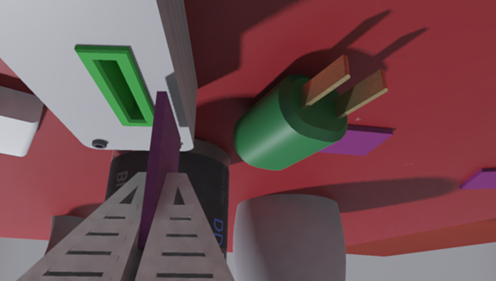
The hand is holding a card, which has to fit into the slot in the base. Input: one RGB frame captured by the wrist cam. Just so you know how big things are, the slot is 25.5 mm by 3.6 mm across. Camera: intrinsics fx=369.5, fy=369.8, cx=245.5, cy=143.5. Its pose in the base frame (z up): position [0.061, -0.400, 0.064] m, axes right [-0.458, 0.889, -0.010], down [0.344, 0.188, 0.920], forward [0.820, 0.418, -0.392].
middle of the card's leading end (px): x=170, y=116
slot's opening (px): x=124, y=96
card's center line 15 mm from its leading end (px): x=164, y=177
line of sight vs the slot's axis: 61°
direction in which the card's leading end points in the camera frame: [0.01, -0.92, 0.39]
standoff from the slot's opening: 1.1 mm
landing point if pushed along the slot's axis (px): x=170, y=112
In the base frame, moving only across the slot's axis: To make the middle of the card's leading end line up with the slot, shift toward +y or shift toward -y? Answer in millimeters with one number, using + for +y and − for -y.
-11.4
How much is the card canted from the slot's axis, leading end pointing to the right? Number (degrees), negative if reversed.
0
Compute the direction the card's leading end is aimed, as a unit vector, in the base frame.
[0.00, 0.00, -1.00]
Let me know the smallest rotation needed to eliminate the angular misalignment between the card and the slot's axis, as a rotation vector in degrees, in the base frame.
[0, 0, 0]
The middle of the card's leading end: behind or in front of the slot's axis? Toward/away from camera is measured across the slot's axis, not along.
behind
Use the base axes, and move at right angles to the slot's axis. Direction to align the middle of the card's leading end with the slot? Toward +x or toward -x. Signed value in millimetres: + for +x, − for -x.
-2.7
